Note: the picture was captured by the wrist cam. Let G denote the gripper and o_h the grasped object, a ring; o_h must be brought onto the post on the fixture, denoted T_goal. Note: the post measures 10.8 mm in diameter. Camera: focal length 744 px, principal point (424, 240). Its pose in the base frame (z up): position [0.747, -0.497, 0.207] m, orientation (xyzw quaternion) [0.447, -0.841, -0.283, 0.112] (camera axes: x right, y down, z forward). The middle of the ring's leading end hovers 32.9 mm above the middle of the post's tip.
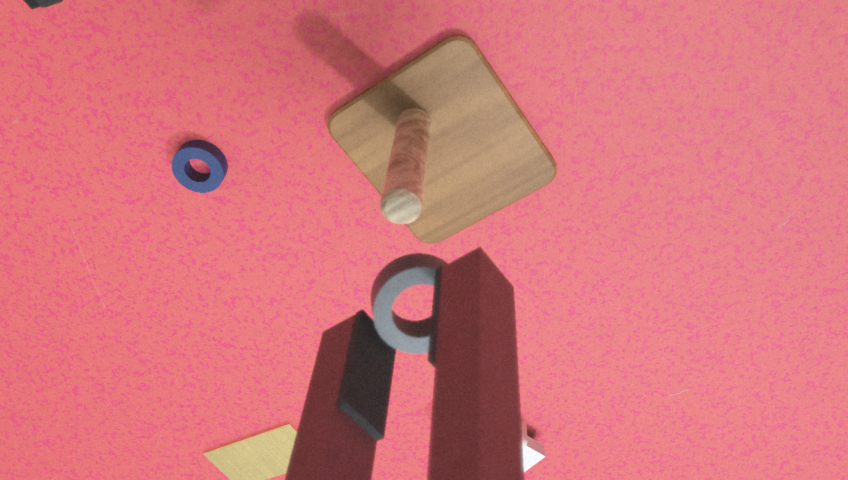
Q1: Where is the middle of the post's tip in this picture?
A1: (400, 209)
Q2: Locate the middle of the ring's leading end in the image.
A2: (416, 295)
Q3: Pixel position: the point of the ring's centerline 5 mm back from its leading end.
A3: (419, 305)
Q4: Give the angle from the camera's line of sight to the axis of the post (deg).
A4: 33 degrees
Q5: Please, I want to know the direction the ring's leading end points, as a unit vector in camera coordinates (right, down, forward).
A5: [-0.13, -0.36, 0.92]
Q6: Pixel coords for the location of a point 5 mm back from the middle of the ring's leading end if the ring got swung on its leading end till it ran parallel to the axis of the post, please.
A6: (414, 310)
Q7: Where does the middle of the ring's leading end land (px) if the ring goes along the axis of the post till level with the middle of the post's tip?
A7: (425, 213)
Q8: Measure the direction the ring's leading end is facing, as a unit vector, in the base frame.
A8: [-0.09, 0.30, -0.95]
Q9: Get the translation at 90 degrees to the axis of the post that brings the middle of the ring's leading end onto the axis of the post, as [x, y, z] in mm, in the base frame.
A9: [4.4, 4.9, 0.0]
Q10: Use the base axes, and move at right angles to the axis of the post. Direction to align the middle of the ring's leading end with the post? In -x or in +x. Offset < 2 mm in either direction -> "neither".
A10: +x
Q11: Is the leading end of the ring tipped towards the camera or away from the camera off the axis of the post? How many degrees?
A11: away, 16 degrees
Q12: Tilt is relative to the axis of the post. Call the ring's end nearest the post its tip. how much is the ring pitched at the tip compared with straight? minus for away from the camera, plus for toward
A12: -16°
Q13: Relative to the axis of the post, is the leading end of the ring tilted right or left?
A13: left
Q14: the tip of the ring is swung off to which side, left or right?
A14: left
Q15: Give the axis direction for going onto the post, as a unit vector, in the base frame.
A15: [0.00, 0.00, -1.00]
